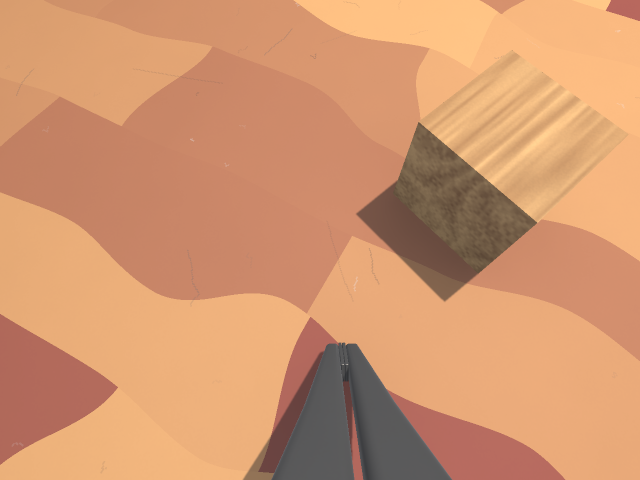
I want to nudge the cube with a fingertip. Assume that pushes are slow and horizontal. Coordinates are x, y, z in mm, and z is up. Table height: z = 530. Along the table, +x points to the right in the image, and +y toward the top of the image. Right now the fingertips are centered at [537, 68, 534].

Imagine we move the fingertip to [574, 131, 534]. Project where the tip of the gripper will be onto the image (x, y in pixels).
[428, 194]

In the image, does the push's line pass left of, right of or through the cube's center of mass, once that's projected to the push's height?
Left of it

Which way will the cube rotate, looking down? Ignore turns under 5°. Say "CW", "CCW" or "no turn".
CW
